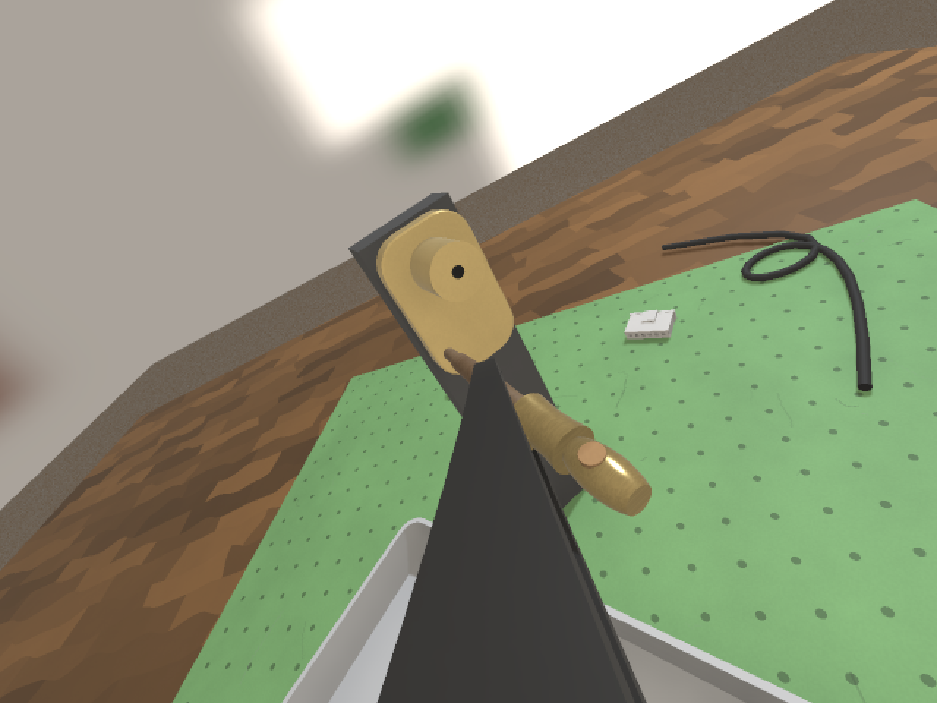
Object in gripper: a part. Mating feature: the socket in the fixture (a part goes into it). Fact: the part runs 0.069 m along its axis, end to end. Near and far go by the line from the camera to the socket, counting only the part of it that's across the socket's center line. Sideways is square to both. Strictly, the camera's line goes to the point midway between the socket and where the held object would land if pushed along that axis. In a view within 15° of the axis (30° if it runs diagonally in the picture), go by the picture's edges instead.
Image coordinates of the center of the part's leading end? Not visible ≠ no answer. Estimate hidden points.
(448, 353)
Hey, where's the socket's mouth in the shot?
(458, 271)
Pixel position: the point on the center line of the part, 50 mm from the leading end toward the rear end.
(561, 440)
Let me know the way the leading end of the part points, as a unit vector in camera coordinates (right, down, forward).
[-0.48, -0.31, 0.82]
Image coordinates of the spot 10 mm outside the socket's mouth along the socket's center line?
(473, 276)
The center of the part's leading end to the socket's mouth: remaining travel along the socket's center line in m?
0.0057 m
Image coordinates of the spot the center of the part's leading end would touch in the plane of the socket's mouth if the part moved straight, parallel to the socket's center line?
(441, 347)
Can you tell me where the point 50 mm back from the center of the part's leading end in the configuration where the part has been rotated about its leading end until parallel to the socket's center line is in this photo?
(556, 431)
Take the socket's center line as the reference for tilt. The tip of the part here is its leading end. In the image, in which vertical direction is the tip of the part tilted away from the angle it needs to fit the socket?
Up
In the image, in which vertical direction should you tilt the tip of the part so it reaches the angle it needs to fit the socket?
Down
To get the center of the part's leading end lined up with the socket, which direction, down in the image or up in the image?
up
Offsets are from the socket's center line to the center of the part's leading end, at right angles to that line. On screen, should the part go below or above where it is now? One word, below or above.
above
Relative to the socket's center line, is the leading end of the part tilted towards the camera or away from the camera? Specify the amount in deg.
towards, 3°
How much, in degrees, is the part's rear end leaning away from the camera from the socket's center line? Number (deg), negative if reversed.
3
